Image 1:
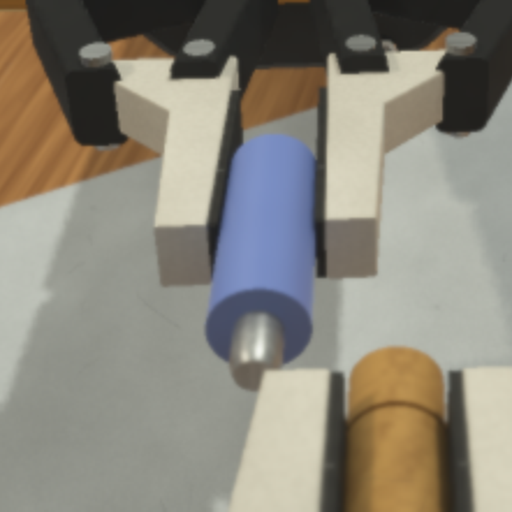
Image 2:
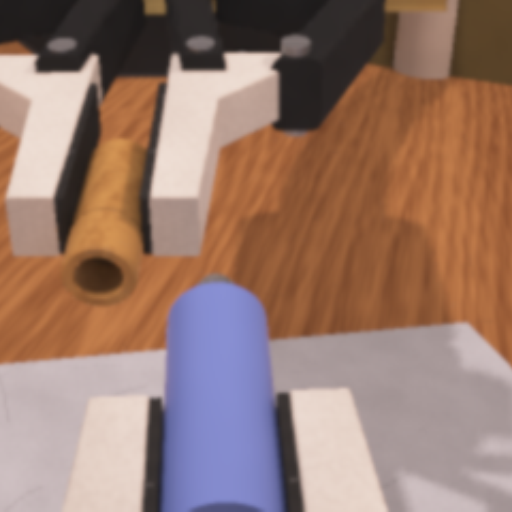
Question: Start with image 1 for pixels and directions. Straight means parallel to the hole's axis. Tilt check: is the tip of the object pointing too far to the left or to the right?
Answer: right

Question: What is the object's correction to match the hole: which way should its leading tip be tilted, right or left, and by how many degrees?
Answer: Left, 3 degrees

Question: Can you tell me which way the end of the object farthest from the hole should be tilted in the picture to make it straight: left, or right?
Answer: Right

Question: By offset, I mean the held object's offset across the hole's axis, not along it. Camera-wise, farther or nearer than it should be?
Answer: Farther

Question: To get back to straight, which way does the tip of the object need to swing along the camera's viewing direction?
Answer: Toward the camera

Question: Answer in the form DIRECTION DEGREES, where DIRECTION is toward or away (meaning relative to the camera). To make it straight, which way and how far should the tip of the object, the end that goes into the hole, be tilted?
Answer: toward 2

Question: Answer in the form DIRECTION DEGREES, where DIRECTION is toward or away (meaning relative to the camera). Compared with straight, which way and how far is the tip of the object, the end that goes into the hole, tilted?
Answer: away 2

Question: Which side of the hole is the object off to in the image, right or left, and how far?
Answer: Left, 14.2 mm

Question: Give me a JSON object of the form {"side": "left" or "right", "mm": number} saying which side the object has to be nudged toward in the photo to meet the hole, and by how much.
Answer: {"side": "right", "mm": 14.2}
